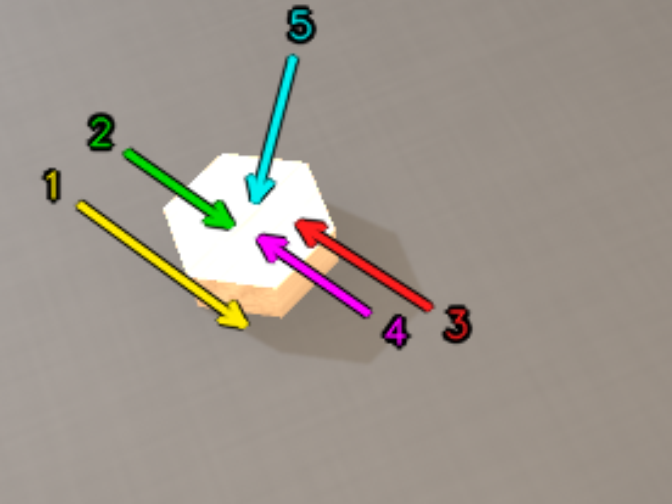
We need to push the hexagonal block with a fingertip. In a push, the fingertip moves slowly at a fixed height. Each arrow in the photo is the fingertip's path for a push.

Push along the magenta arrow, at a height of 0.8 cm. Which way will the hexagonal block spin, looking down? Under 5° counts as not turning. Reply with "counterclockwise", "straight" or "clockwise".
straight
